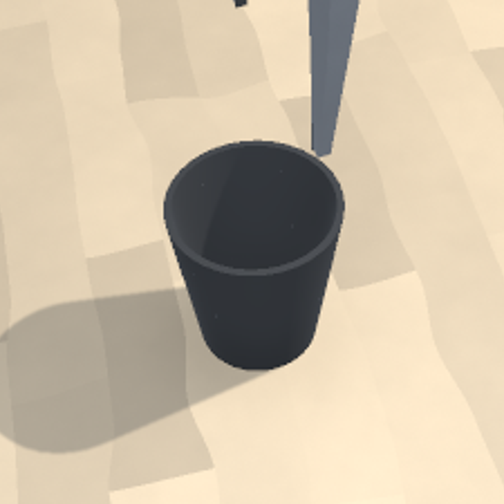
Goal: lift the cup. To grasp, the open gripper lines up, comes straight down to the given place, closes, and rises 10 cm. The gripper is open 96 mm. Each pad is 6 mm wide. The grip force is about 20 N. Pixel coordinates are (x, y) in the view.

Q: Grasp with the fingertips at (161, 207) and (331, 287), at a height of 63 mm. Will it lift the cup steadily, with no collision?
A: Yes
